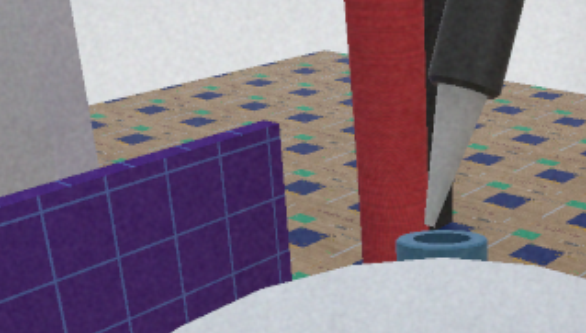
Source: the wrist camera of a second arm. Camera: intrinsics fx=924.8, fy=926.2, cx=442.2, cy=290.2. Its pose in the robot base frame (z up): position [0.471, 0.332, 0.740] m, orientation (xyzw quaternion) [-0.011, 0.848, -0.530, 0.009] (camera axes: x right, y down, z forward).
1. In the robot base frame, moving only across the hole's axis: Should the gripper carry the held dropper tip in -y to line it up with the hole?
Yes
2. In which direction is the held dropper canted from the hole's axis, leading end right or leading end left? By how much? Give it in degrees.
15 degrees left
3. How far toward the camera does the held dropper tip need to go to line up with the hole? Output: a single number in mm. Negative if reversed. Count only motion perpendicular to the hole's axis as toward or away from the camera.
-5.8
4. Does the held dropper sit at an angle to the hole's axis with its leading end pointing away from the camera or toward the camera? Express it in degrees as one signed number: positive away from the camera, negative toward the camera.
-9
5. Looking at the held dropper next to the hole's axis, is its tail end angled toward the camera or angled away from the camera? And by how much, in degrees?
9 degrees away
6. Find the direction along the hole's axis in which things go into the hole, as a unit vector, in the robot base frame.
[-0.01, 0.20, -0.98]
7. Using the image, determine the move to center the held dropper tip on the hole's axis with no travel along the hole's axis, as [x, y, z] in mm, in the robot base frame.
[-2.2, -5.8, -1.2]
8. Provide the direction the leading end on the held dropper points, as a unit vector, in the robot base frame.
[0.24, 0.35, -0.91]
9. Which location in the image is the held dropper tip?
(429, 225)
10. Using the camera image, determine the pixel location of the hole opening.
(442, 238)
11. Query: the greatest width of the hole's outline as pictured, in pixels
58
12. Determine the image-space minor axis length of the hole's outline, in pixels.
11
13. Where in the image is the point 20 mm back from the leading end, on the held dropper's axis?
(455, 119)
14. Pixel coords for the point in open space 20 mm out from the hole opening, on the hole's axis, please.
(441, 132)
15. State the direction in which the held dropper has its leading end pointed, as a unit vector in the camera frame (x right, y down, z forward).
[-0.25, 0.97, 0.09]
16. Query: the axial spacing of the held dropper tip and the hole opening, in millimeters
3.5
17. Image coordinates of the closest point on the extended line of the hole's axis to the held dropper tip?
(441, 220)
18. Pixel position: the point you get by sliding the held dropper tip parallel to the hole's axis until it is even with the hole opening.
(429, 244)
